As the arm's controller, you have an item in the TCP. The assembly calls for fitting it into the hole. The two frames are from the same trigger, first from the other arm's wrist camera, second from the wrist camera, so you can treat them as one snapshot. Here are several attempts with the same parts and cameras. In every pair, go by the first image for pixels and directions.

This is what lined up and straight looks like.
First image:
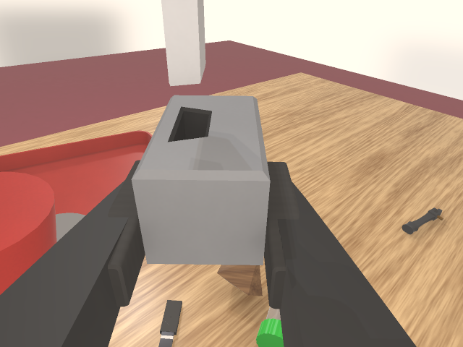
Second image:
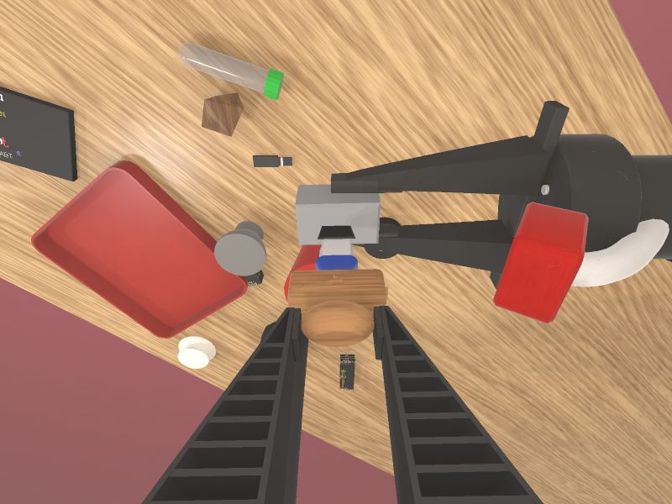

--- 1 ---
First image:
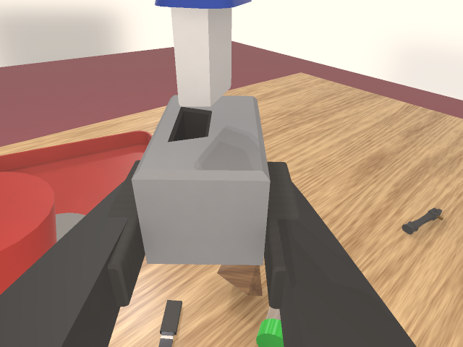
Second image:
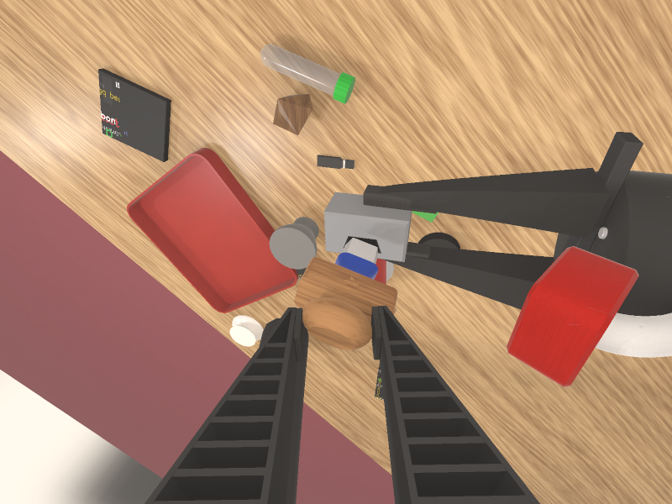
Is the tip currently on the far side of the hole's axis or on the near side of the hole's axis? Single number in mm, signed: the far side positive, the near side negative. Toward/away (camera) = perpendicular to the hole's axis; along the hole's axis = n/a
-2.4
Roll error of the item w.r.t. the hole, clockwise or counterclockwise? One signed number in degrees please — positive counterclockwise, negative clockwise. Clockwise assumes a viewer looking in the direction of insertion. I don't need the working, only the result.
-18
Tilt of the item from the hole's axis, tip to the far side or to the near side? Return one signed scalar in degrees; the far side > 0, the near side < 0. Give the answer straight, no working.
0
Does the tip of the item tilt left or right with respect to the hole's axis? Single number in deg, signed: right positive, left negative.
0
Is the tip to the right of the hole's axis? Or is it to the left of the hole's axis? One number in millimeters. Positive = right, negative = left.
4.0
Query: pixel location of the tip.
(208, 95)
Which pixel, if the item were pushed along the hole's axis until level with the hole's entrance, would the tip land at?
(209, 126)
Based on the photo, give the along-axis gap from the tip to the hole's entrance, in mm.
7.4

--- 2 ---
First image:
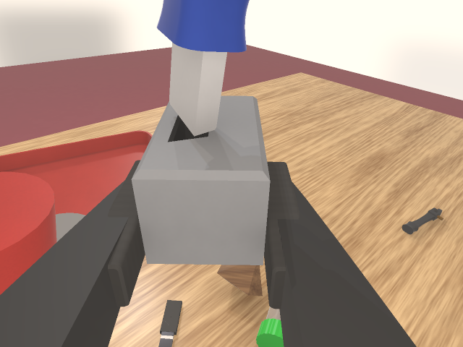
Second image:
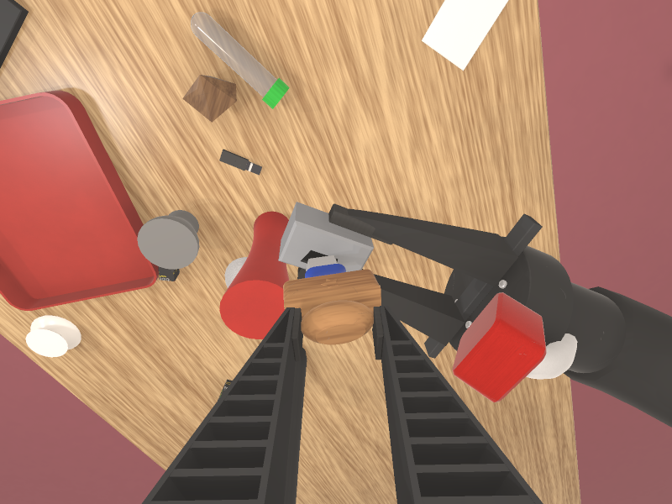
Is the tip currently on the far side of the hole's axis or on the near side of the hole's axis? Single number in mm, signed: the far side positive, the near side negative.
0.0
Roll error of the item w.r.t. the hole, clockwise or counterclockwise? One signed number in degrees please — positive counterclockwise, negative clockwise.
27
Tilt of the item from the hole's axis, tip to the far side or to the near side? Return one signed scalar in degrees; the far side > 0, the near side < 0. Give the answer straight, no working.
3
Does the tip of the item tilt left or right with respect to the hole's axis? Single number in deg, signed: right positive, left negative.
-8
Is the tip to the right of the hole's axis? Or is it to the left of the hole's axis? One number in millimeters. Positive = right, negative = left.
0.1
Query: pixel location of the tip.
(192, 118)
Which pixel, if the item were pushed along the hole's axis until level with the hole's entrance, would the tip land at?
(193, 122)
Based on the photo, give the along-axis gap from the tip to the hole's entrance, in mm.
1.1

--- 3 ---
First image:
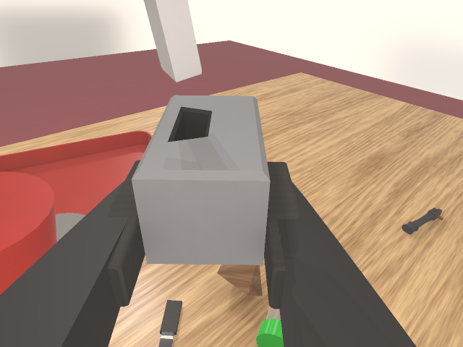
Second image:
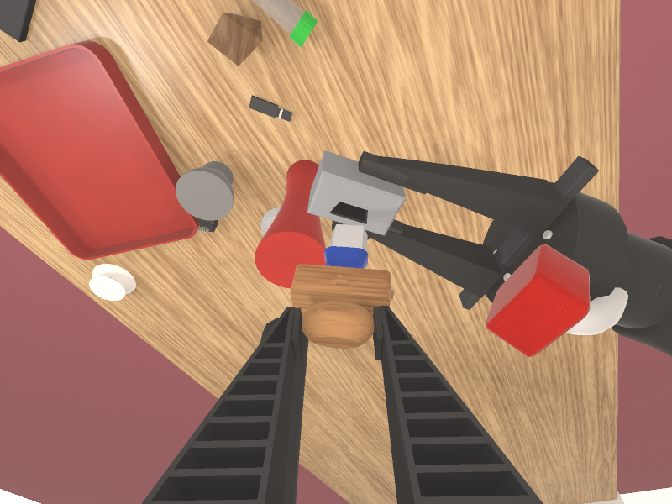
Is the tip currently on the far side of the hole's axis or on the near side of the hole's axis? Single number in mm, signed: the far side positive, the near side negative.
0.3
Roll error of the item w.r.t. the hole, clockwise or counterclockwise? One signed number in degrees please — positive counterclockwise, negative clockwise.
21
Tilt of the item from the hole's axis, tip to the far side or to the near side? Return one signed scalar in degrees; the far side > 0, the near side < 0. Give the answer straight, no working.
-4
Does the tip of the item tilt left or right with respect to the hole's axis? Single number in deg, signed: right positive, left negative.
9
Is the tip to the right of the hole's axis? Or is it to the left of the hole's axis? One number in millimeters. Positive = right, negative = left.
-1.7
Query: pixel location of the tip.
(181, 72)
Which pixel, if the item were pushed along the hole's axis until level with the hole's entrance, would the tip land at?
(185, 122)
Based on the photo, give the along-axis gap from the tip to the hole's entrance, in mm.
11.9
